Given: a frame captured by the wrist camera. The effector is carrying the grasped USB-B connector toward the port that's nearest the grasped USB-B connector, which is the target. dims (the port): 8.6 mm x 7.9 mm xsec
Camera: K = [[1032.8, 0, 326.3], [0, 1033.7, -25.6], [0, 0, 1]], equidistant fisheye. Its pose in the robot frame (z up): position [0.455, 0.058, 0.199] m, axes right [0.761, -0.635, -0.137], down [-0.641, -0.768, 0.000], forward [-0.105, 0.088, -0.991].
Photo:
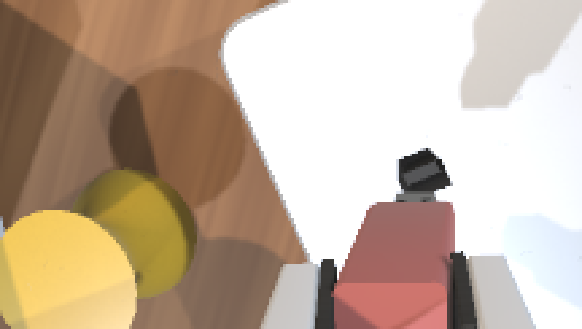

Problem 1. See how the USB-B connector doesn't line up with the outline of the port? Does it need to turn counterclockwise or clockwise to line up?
counterclockwise
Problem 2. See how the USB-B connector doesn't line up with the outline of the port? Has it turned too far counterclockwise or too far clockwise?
clockwise
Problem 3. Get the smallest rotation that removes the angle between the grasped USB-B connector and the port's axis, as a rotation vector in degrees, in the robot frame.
[0, 0, 0]
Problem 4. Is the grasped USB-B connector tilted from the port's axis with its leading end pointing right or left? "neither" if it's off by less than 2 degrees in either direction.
neither
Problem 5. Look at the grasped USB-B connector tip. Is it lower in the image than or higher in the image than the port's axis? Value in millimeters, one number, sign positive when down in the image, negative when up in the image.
1
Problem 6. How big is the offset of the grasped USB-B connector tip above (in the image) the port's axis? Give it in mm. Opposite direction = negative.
-1
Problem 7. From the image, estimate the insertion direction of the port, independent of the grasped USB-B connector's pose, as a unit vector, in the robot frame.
[0.00, 0.00, -1.00]
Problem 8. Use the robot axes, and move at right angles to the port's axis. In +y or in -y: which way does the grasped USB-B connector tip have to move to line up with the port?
+y
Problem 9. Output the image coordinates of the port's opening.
[421, 173]
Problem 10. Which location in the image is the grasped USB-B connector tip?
[416, 216]
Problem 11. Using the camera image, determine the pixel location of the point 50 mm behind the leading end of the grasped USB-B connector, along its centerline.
[390, 326]
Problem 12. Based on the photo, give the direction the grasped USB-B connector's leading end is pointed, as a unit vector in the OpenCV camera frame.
[0.14, 0.00, 0.99]
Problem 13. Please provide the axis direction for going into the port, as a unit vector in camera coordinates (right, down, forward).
[0.14, 0.00, 0.99]
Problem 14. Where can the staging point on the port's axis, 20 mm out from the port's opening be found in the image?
[415, 197]
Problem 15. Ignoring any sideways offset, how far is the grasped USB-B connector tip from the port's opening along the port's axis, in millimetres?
Unclear when looking along the axis: probably 24 to 43 mm. A side view would help.
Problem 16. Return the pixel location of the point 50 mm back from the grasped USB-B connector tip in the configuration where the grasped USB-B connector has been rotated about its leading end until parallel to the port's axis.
[390, 326]
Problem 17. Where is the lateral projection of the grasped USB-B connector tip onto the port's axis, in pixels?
[412, 210]
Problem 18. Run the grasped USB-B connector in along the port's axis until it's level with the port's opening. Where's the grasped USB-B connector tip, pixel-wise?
[424, 178]
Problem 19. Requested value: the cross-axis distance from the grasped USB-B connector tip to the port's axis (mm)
1 mm
